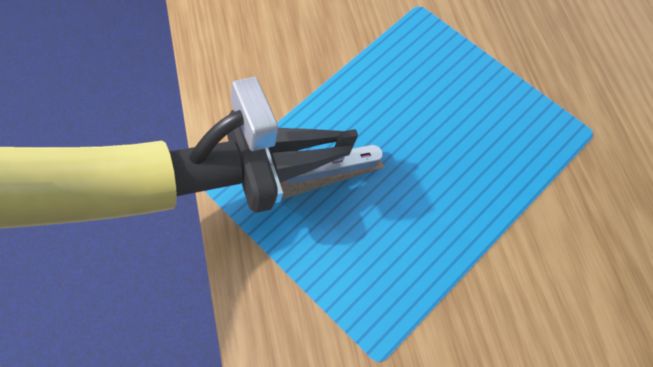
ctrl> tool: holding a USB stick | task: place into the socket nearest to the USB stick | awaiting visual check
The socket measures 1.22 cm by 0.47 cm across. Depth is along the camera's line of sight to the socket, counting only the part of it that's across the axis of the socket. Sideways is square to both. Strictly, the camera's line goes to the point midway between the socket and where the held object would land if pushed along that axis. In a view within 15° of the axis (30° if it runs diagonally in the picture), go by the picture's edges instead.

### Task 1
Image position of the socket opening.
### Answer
[337, 160]

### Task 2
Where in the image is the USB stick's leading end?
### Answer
[338, 159]

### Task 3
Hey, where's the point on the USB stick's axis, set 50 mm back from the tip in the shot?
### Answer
[348, 134]

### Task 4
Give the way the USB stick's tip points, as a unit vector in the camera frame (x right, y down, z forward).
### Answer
[-0.20, 0.47, 0.86]

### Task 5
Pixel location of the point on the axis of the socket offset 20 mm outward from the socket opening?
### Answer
[341, 151]

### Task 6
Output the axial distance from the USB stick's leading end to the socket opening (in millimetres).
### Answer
2.3 mm

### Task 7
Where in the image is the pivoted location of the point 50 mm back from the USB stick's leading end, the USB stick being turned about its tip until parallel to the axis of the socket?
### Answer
[348, 134]

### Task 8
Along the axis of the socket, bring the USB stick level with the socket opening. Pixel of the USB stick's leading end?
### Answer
[337, 160]
